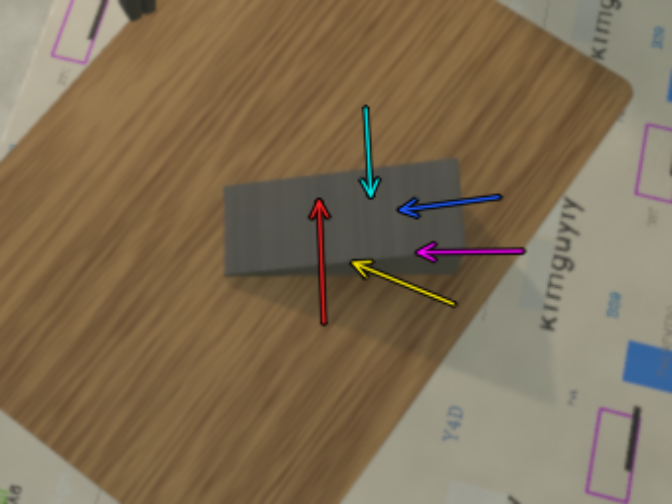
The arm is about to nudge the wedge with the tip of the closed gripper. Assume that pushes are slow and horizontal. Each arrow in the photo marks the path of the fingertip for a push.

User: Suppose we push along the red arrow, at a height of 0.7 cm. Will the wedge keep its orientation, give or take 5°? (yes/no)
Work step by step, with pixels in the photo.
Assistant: The push goes from (323, 323) to (319, 201).
In the photo, it goes mostly up.
The center of mass is at (371, 221).
The push's line passes left of the center of mass.
Pushing up, left of the center of mass, turns it clockwise.
Answer: no
